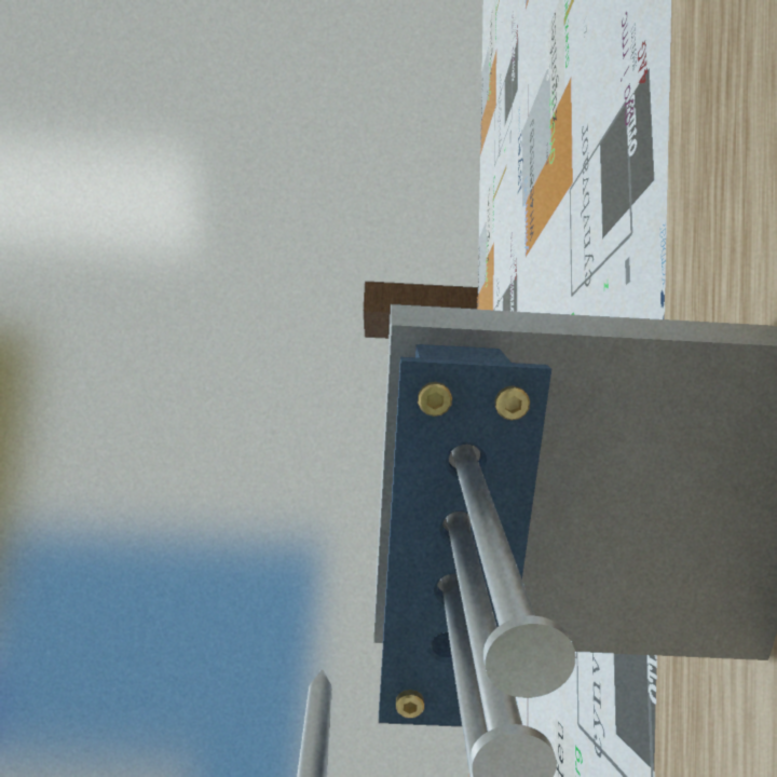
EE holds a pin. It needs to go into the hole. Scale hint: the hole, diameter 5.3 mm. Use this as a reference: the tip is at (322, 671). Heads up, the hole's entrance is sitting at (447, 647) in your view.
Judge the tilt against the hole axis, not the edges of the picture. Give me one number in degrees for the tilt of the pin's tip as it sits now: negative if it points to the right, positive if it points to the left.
+4°
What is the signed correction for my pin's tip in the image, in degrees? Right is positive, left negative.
4°
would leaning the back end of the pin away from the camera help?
yes
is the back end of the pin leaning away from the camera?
no
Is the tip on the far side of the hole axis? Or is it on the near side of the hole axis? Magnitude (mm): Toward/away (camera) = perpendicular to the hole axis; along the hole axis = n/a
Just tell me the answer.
2 mm to the near side
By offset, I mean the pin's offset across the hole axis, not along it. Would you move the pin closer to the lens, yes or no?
No
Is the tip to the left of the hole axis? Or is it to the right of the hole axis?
left
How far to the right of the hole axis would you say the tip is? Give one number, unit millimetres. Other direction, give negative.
-21
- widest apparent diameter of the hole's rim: 30 px
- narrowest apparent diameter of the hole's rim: 25 px
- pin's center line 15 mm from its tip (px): (316, 729)
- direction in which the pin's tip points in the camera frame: [-0.07, -0.03, 1.00]
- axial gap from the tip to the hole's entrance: 8 mm
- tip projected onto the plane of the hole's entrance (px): (327, 637)
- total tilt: 15°
